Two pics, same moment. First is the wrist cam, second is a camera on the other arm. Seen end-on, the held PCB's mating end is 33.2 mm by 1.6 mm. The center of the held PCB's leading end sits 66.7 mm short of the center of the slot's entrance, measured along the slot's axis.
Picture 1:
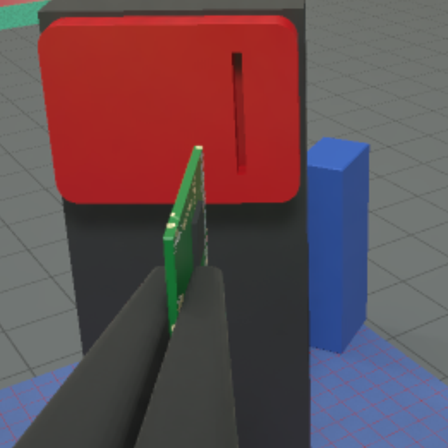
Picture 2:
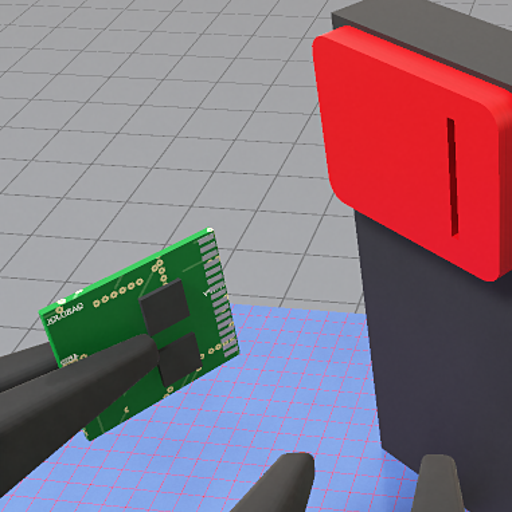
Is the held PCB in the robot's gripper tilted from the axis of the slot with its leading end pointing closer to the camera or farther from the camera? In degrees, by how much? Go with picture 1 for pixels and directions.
0.0°
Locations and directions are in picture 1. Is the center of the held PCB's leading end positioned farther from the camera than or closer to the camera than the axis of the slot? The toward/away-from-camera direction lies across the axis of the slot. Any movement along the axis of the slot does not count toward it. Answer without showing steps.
Closer
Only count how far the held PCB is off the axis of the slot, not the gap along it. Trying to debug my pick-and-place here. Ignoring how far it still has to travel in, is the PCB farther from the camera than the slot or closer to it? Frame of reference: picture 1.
Closer
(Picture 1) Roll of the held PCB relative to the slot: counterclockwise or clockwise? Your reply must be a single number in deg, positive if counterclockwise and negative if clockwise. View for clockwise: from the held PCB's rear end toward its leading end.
-0.9
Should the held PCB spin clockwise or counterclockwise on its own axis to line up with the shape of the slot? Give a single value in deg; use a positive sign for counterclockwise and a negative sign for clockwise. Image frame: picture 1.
0.9
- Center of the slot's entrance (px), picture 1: (239, 115)
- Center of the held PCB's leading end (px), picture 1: (202, 224)
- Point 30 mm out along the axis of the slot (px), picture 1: (228, 159)
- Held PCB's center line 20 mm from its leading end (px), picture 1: (188, 275)
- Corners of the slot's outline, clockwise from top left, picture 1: (231, 52), (241, 52), (246, 174), (237, 174)
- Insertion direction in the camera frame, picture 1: [0.03, -0.41, 0.91]
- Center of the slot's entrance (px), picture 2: (453, 181)
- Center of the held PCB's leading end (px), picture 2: (225, 293)
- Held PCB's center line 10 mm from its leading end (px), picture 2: (186, 314)
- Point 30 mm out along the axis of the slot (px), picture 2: (362, 231)
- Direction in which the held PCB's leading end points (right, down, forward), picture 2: [0.69, -0.48, 0.54]
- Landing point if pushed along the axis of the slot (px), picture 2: (447, 173)
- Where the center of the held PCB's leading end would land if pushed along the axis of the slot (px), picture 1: (232, 109)
